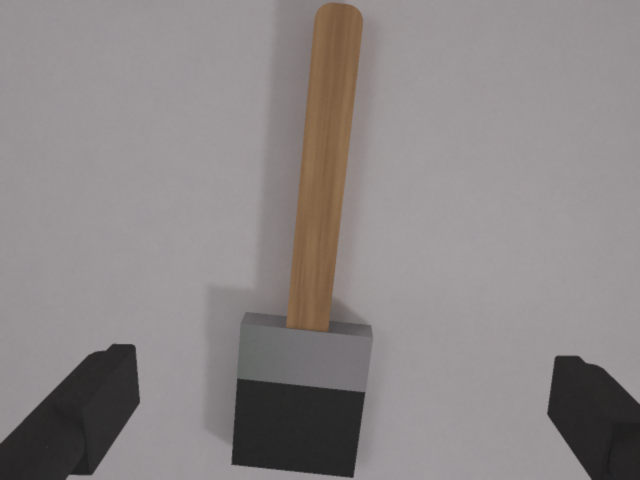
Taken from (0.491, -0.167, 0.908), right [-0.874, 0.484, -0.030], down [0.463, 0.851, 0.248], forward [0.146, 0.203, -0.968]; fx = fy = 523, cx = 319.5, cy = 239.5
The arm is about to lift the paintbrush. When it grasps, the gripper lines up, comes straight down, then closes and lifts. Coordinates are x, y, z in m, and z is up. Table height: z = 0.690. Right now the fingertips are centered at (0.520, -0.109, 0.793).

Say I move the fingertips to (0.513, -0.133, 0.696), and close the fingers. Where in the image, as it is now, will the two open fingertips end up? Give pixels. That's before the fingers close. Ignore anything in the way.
(206, 204) and (449, 208)

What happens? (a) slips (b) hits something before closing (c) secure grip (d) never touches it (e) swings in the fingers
c

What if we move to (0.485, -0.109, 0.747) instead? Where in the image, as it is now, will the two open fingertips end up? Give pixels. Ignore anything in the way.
(282, 255) and (597, 261)
